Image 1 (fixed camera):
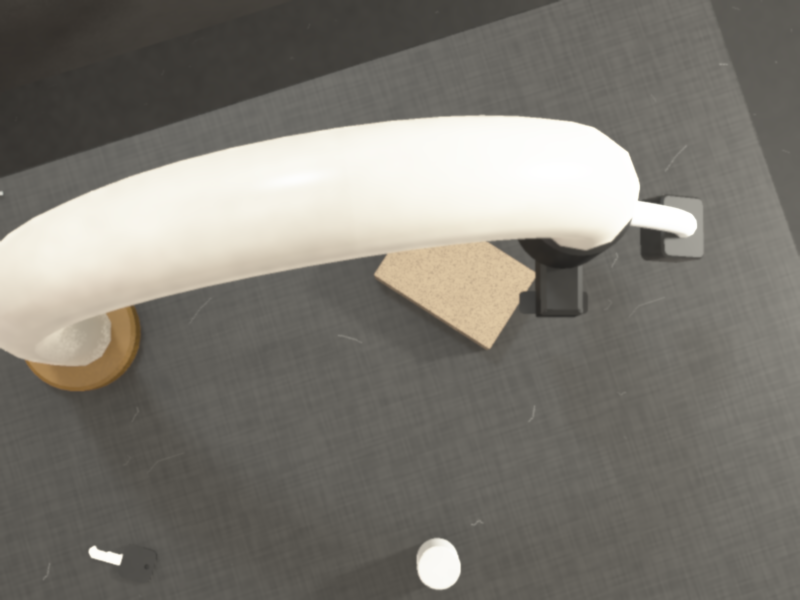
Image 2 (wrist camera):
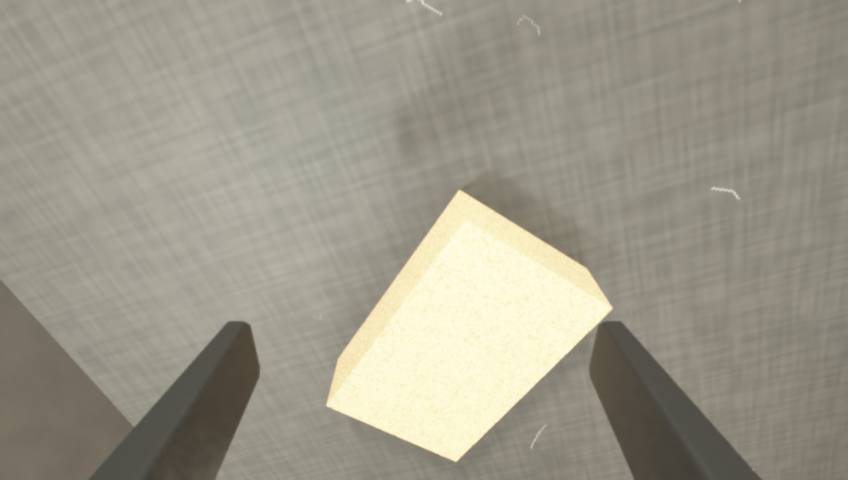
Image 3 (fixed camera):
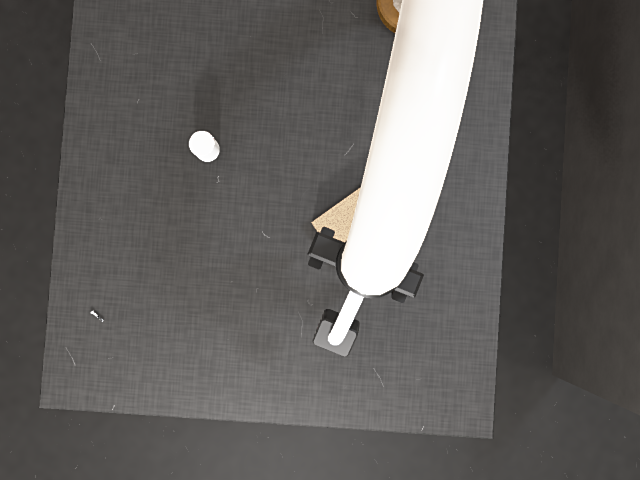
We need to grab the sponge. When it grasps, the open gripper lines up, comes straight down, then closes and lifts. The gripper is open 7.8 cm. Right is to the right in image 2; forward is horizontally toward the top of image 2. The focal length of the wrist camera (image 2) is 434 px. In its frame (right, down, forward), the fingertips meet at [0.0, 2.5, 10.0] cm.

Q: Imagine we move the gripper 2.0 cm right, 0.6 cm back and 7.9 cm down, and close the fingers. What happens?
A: It slips out as the fingers close.

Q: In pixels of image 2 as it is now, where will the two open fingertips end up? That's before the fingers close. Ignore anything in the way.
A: [377, 225] and [573, 225]

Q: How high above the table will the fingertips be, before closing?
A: 0.6 cm

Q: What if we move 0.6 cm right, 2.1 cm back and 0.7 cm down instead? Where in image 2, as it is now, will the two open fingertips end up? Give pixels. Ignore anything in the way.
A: [301, 389] and [593, 389]

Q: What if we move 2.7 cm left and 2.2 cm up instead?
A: [72, 425] and [489, 424]

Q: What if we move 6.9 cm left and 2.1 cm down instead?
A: [29, 296] and [314, 295]

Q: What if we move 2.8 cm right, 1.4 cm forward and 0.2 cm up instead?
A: [371, 301] and [738, 301]

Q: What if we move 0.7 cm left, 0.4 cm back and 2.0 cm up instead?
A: [187, 436] and [589, 436]

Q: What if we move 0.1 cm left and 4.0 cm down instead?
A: [296, 259] and [545, 259]

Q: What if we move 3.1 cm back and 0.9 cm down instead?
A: [285, 411] and [563, 411]

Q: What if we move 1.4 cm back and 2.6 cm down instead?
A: [293, 325] and [554, 325]
